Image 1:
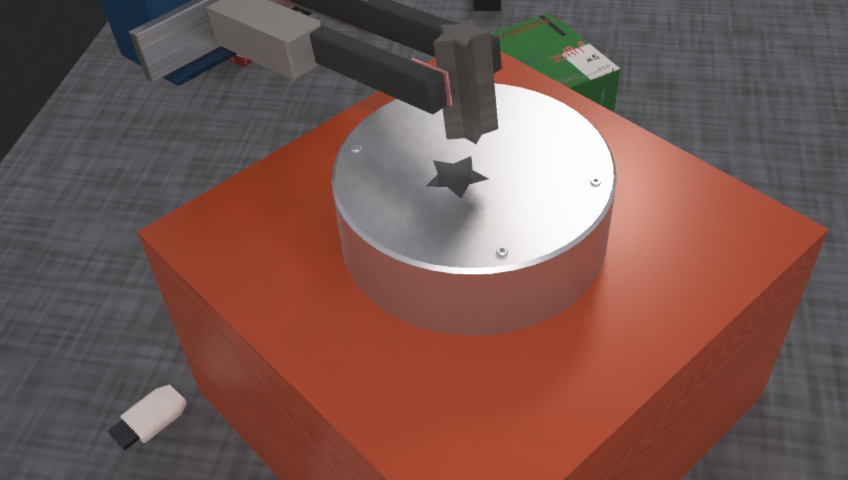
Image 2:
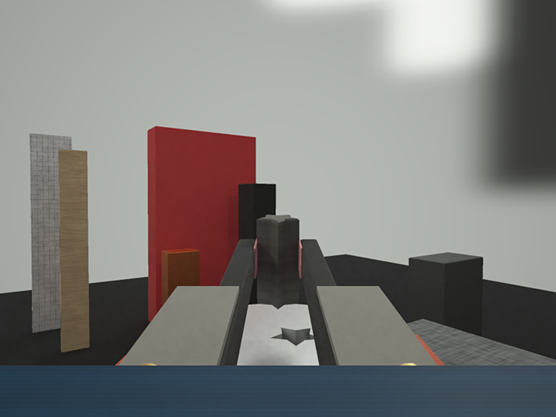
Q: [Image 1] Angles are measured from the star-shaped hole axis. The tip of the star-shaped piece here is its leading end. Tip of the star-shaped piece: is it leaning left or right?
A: Right.

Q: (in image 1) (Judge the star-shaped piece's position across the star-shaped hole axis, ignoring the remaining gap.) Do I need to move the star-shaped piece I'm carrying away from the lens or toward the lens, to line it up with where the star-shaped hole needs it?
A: I need to move it toward the lens.

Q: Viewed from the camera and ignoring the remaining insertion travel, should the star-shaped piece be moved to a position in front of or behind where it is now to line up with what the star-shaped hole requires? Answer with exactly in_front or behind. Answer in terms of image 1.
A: in_front

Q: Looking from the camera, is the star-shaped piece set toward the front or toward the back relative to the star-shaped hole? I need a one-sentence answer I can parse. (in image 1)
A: It is set toward the back.

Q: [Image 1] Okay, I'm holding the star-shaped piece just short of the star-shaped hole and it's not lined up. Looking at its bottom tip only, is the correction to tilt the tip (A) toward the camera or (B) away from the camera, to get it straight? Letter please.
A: B

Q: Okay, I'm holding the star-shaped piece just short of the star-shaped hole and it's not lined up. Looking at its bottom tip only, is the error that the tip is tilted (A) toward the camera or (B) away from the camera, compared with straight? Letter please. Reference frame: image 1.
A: A

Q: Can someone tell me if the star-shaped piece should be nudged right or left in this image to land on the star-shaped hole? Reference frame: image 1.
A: It should be nudged left.

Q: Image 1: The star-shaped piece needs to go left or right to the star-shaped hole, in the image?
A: Left

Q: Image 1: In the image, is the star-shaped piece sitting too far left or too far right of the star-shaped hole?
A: Right
